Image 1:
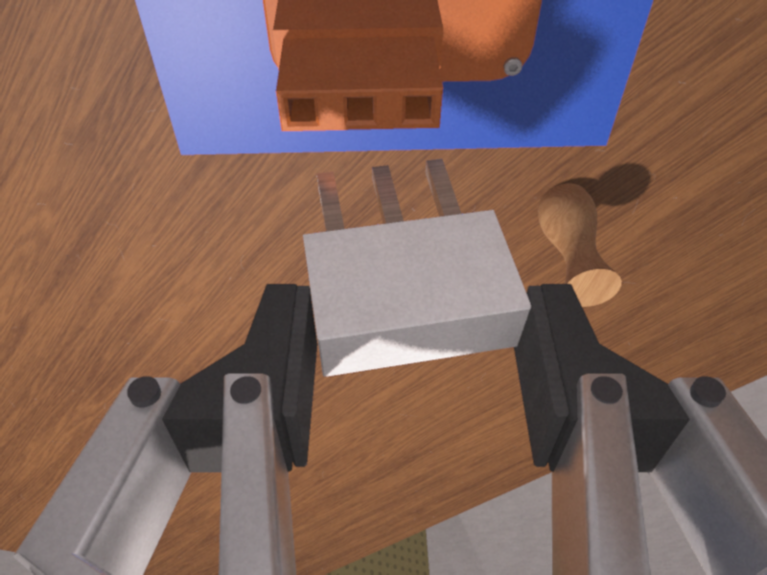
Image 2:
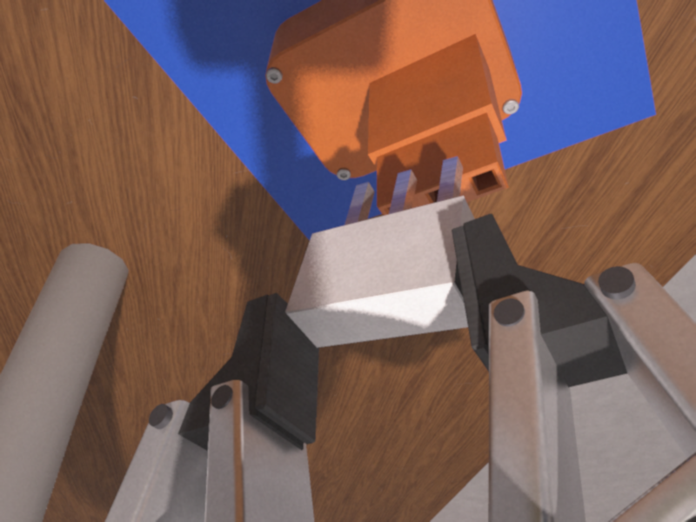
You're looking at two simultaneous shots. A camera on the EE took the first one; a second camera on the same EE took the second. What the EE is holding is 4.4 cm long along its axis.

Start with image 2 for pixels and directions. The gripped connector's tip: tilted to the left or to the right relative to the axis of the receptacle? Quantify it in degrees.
9° right

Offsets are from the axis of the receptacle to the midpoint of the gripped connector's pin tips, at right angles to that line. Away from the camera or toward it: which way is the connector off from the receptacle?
toward

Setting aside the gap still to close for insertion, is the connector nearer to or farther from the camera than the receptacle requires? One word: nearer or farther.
nearer

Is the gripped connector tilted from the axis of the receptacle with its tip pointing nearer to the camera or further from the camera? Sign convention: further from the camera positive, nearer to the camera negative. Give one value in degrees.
2

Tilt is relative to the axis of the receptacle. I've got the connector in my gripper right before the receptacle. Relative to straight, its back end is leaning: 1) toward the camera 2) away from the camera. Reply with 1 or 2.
1
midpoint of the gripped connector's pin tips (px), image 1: [380, 172]
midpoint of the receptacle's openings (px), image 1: [360, 111]
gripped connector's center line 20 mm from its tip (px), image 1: [397, 240]
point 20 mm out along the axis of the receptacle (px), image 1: [361, 172]
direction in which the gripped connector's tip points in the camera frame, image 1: [-0.18, -0.79, 0.58]
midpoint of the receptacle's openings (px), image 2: [441, 198]
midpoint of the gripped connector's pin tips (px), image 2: [407, 176]
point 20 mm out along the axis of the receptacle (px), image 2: [447, 254]
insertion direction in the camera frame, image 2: [0.04, -0.75, 0.66]
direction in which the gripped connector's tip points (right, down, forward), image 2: [0.20, -0.73, 0.65]
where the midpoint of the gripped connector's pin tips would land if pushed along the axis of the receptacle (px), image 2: [407, 168]
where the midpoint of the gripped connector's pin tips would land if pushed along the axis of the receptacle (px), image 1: [379, 162]
